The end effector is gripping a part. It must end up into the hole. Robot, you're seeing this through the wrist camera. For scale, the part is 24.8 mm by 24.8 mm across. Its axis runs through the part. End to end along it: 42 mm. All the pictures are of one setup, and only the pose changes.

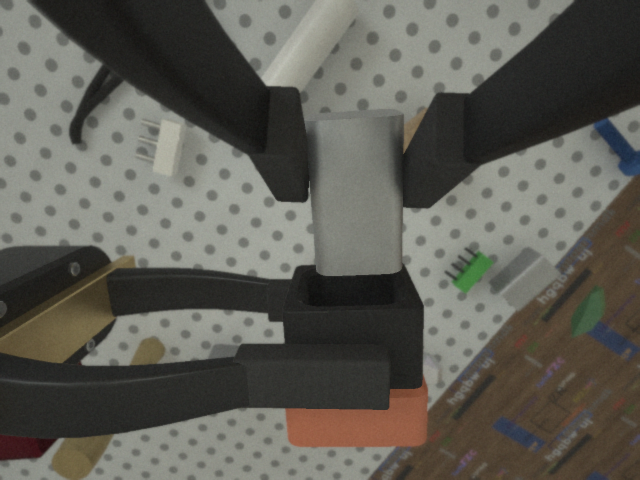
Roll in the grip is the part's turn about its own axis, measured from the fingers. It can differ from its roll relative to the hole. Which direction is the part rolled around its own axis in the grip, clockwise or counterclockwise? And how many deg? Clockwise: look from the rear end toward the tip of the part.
counterclockwise, 1°

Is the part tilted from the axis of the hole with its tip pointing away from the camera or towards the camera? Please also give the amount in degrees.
away, 6°

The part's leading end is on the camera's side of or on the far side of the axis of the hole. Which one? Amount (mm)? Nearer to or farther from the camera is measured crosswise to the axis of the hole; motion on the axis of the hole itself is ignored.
camera's side, 0.1 mm

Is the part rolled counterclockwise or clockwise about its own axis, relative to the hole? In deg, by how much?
0°

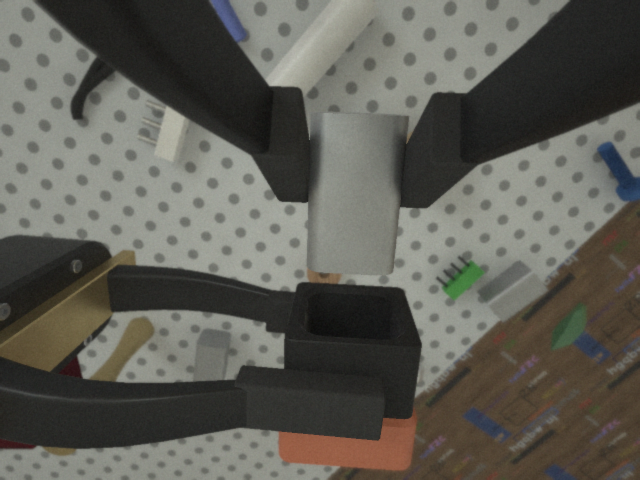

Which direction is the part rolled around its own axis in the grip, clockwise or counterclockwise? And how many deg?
0°

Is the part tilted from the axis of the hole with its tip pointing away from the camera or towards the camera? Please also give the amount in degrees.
0°

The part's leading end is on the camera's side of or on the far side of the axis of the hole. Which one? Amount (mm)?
camera's side, 1.2 mm

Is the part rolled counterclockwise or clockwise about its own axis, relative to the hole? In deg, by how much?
0°

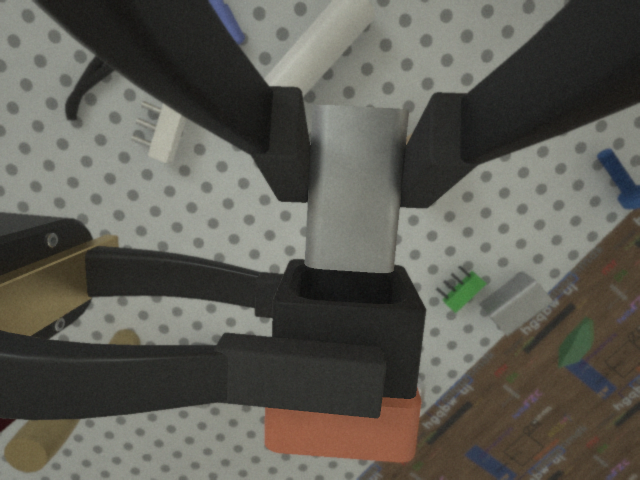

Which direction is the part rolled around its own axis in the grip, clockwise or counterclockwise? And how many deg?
0°

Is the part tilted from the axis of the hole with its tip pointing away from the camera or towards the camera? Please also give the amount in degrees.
towards, 2°

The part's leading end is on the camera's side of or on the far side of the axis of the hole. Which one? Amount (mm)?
far side, 2.8 mm

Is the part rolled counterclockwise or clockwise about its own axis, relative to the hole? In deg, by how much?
0°

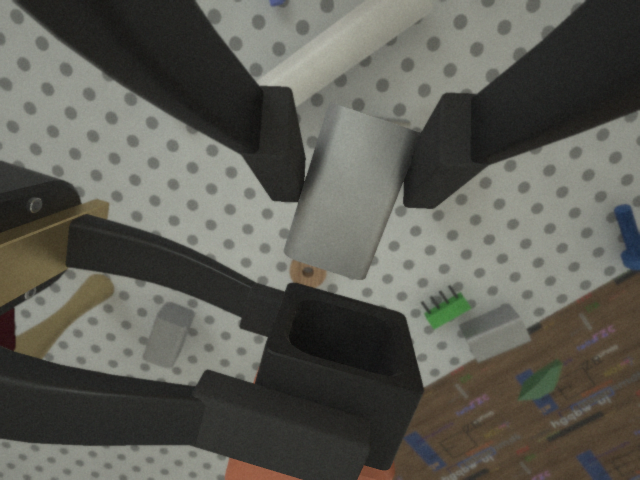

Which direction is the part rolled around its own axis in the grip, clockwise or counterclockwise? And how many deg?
clockwise, 1°

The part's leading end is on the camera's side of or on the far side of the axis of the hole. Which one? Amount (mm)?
far side, 16.4 mm

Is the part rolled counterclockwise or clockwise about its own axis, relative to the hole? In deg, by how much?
0°

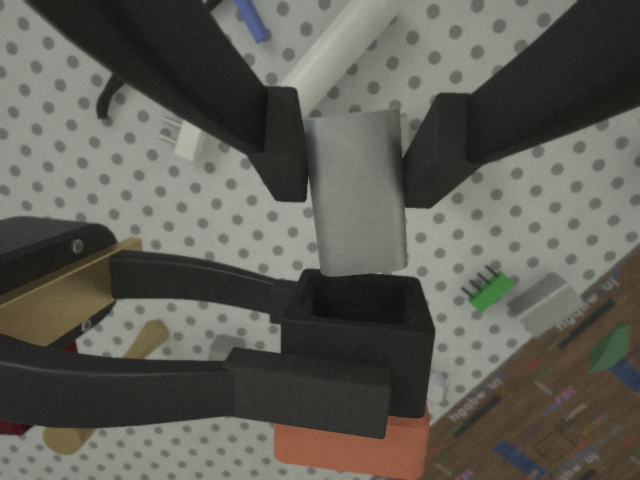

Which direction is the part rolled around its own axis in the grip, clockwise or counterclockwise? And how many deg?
0°

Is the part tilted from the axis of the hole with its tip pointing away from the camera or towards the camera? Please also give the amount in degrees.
away, 3°

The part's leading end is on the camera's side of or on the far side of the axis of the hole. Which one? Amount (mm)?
far side, 7.7 mm

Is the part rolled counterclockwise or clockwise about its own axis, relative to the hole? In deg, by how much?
counterclockwise, 4°

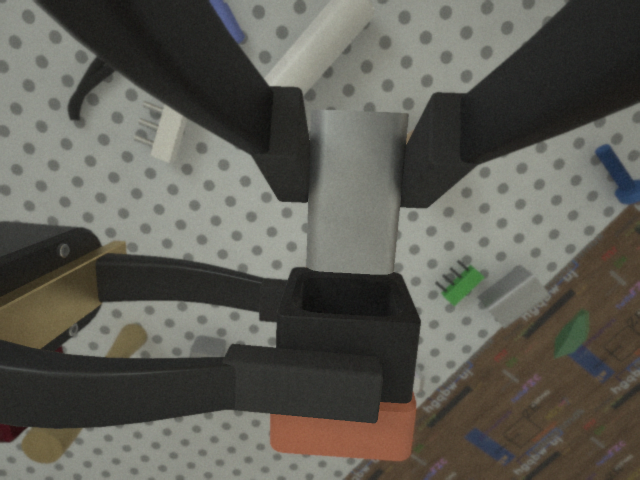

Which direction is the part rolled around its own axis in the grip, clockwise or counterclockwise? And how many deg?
0°

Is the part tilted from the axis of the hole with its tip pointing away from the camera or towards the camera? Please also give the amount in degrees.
0°

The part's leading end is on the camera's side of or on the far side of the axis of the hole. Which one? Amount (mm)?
0.0 mm

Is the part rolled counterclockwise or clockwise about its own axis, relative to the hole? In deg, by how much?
0°

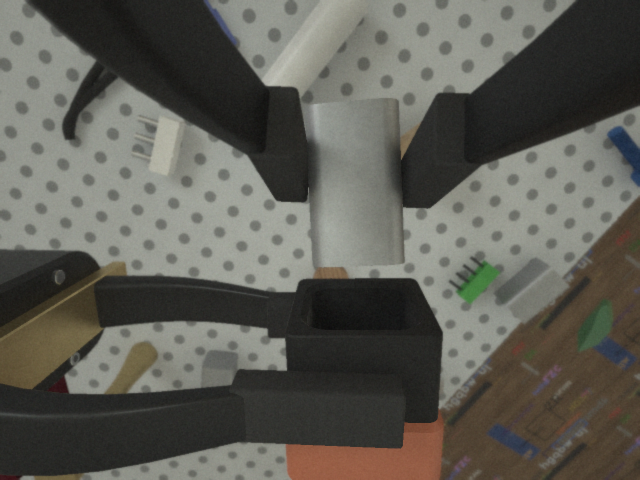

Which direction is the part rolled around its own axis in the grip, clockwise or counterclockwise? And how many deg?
clockwise, 5°

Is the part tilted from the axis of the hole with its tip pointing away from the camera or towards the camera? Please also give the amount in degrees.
towards, 12°

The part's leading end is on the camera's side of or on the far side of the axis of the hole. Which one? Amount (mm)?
far side, 4.1 mm

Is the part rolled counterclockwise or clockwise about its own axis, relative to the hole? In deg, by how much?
clockwise, 4°
